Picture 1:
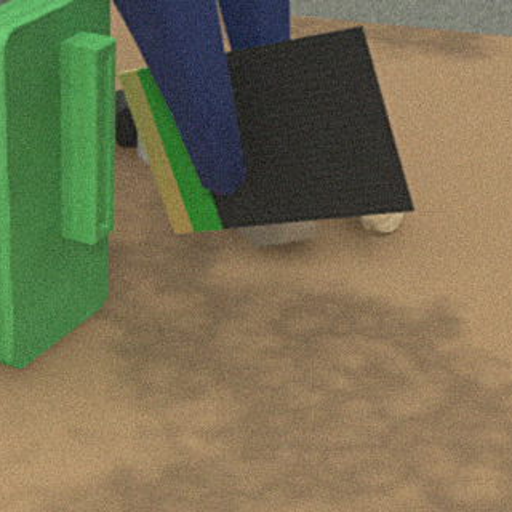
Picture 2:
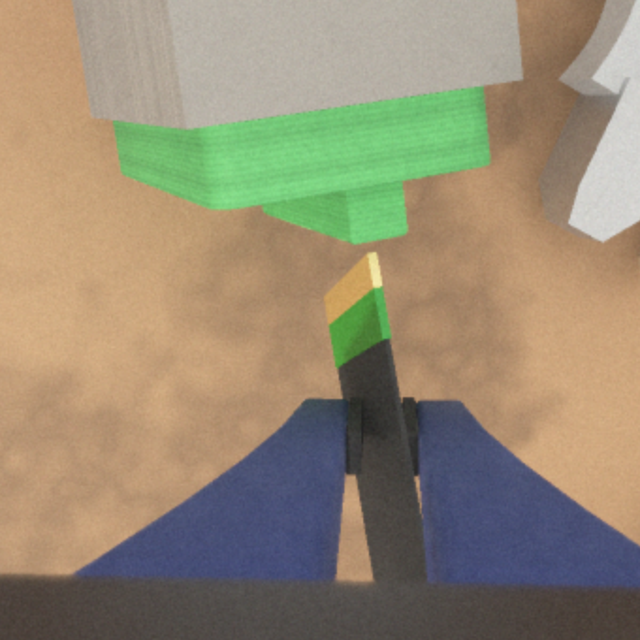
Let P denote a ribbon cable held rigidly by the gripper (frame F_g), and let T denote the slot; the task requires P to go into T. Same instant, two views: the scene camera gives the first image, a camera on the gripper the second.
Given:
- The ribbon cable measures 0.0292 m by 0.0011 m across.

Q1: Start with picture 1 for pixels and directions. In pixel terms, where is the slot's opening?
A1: (105, 145)

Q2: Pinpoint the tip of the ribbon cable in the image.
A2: (148, 154)

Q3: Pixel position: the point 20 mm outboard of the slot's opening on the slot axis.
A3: (210, 169)

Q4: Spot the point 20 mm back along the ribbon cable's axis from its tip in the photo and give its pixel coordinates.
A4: (247, 140)

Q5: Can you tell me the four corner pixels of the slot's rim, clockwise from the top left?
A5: (102, 58), (110, 54), (108, 224), (101, 229)

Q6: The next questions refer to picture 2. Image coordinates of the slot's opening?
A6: (328, 224)

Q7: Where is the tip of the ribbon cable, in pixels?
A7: (347, 276)

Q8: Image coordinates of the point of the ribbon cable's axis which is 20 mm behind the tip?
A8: (374, 433)

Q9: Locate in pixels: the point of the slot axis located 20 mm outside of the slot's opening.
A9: (347, 377)

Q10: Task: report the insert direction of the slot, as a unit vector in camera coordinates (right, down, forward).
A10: [-0.13, -0.97, -0.21]

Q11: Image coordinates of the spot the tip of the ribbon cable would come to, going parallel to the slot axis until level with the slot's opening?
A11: (340, 220)

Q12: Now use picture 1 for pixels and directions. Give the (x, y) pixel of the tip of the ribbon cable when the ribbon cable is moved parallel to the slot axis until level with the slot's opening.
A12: (111, 146)

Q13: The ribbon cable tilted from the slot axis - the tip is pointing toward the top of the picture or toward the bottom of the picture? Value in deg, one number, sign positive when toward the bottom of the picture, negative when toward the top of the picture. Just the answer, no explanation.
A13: 16.4

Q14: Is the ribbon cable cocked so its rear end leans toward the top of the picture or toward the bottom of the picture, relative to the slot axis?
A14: up

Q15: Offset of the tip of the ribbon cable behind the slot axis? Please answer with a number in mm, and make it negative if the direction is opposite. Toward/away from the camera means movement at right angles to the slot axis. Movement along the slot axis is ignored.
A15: 2.2

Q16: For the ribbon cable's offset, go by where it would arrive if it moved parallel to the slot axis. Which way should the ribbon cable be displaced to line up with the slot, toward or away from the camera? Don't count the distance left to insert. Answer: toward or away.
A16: toward

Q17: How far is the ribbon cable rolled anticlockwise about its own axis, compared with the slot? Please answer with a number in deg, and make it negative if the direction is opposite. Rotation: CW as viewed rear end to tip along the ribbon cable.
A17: 6.1

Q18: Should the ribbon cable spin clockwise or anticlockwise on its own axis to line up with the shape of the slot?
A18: clockwise

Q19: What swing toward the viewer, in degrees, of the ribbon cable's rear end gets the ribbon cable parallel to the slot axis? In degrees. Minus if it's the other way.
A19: -12.7

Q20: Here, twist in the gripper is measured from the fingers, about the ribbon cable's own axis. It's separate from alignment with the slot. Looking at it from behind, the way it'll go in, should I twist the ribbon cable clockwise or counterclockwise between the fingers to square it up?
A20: counterclockwise

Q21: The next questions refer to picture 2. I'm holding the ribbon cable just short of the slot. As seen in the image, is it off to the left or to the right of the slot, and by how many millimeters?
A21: To the right, 1.6 mm
